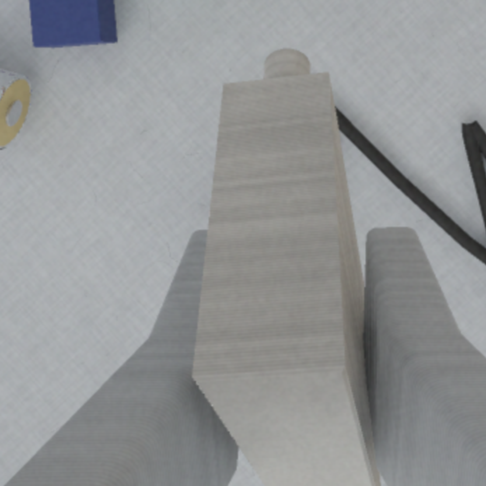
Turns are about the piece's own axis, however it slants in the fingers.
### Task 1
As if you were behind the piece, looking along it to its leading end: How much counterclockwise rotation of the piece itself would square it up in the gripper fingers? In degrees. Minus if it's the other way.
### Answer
-7.9

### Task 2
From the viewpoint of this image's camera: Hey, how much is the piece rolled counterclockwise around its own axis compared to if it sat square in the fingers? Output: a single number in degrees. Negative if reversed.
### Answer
7.9

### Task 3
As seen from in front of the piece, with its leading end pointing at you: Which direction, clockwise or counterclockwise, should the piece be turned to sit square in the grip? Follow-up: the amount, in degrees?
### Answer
7.9 deg counterclockwise

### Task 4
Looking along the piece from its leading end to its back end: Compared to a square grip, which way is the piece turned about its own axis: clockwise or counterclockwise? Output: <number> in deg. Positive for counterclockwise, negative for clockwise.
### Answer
-7.9
